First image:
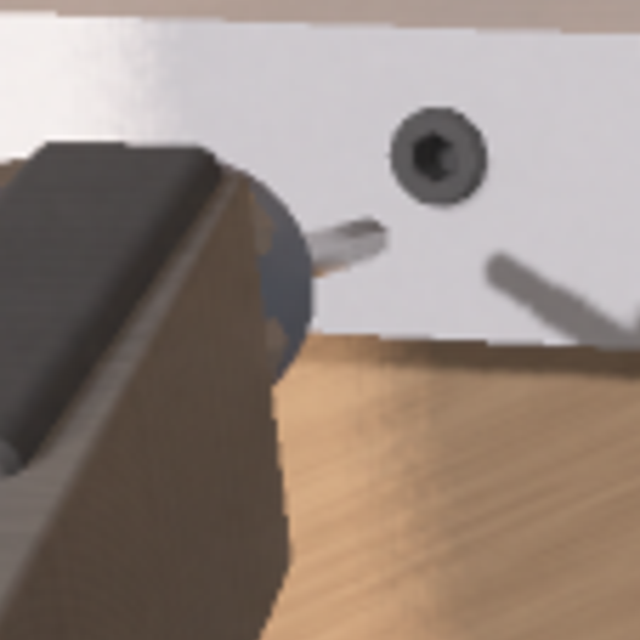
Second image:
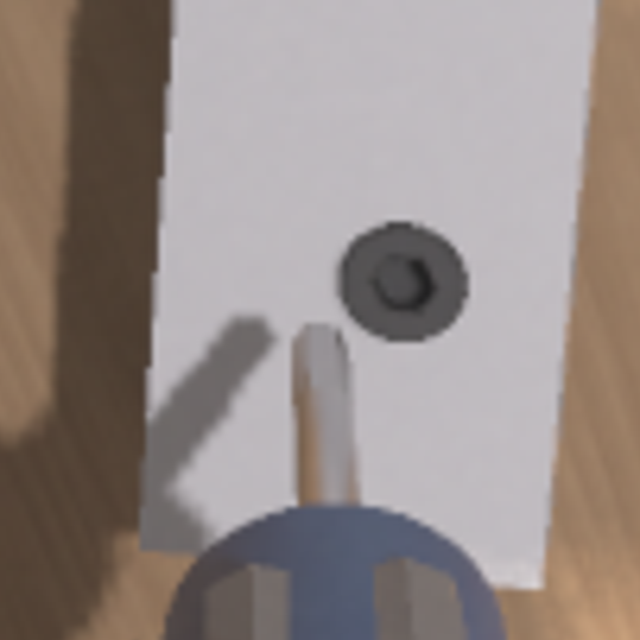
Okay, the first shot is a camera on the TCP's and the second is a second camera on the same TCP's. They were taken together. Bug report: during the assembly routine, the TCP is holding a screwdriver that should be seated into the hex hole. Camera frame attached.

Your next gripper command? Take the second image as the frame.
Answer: Swing the screwdriver's tail end 5° left and 12° up in the image, pivoting on its tip. Shift the screwdriver 3.6 mm right and 0.9 mm up in the image. Then slide it straight in.
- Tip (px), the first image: [370, 239]
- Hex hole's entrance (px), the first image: [433, 158]
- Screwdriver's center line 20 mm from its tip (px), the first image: [283, 262]
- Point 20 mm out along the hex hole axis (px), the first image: [304, 205]
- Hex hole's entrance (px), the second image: [402, 285]
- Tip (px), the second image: [319, 344]
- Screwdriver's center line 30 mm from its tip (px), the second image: [332, 563]
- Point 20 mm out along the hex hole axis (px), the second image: [377, 344]
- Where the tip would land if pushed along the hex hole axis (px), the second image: [340, 304]
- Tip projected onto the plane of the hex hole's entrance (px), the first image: [455, 205]
